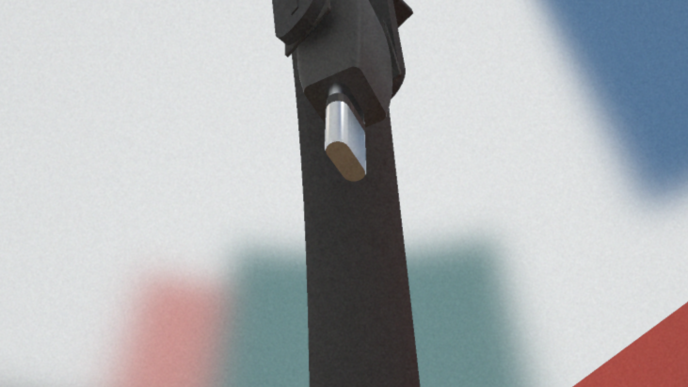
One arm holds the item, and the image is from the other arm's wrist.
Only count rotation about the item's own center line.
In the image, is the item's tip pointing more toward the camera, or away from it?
Toward
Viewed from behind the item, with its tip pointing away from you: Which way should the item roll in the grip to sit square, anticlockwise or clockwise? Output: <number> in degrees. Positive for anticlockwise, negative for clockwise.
-19
